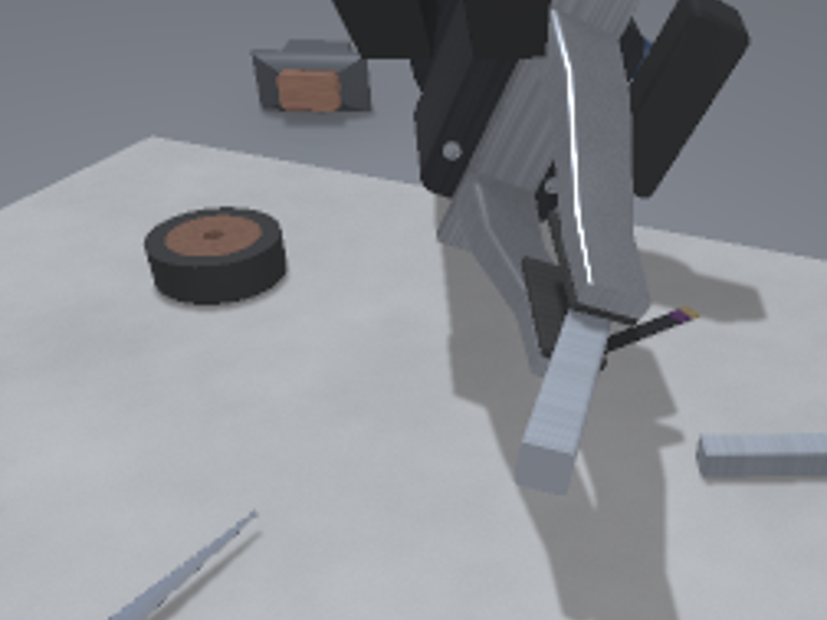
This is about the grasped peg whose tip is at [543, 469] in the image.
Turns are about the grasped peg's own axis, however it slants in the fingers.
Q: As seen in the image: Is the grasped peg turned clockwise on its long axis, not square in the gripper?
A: no
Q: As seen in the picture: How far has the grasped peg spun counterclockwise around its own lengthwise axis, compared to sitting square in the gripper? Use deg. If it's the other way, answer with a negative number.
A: 18
